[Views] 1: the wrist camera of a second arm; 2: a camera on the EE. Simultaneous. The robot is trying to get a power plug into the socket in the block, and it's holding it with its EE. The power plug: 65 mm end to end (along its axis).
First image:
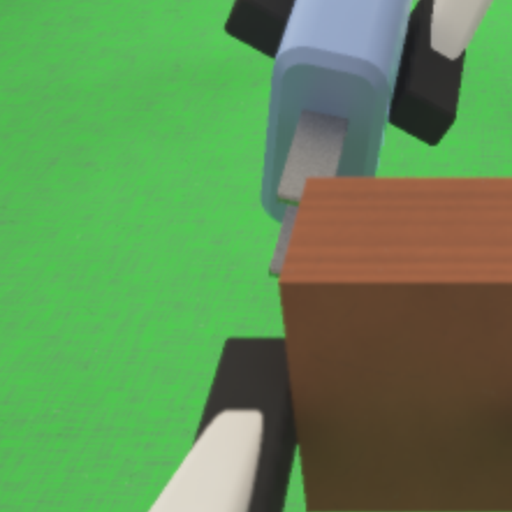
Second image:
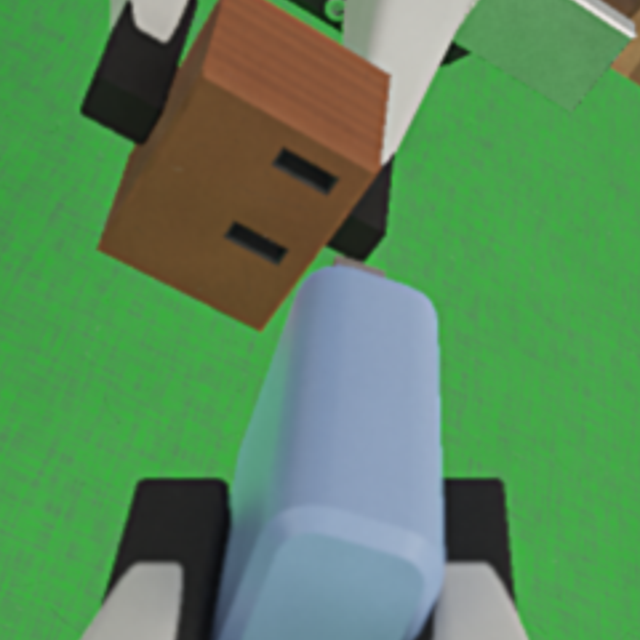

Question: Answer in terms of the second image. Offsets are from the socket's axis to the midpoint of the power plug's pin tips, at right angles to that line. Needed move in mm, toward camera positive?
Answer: 6.8 mm
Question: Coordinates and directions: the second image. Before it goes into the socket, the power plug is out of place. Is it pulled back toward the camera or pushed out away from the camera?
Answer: Pushed out
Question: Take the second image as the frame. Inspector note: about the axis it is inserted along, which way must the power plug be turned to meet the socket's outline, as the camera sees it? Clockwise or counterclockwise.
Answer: clockwise
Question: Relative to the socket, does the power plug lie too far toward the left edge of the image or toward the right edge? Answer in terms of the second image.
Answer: It lies too far toward the right edge.
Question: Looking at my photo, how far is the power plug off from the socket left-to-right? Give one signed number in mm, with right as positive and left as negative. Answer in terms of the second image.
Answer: +9.5 mm
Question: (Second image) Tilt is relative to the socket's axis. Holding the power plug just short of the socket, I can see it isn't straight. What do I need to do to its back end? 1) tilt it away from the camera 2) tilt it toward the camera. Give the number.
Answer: 1
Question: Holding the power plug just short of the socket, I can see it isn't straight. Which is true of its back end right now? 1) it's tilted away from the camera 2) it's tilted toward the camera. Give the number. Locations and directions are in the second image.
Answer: 2
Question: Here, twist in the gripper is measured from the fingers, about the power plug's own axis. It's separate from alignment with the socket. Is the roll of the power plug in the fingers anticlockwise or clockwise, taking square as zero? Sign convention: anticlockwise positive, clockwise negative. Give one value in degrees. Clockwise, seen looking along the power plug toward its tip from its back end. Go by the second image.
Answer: -20
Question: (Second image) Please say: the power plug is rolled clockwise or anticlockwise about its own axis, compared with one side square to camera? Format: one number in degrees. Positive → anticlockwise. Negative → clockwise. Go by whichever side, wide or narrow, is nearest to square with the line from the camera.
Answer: -14
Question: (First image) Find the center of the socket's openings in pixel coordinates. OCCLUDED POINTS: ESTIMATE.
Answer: x=379, y=261
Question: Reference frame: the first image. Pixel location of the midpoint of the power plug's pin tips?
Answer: x=296, y=242
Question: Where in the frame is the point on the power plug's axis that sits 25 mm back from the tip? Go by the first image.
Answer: x=327, y=128
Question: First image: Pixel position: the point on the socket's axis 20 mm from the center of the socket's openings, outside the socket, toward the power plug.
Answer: x=390, y=183
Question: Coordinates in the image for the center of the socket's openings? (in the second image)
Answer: x=280, y=208
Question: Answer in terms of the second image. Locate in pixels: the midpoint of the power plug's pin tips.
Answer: x=342, y=310
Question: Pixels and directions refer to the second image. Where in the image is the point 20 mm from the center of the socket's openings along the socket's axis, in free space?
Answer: x=260, y=308
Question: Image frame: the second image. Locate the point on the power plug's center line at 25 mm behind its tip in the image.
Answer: x=332, y=418
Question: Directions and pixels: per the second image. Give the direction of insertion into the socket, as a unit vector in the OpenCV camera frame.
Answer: [0.05, -0.71, 0.71]
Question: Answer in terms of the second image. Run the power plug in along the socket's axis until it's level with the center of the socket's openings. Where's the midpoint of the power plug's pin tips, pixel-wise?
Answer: x=347, y=265
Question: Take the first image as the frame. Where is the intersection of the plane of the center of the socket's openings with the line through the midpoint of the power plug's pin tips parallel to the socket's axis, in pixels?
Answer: x=286, y=280
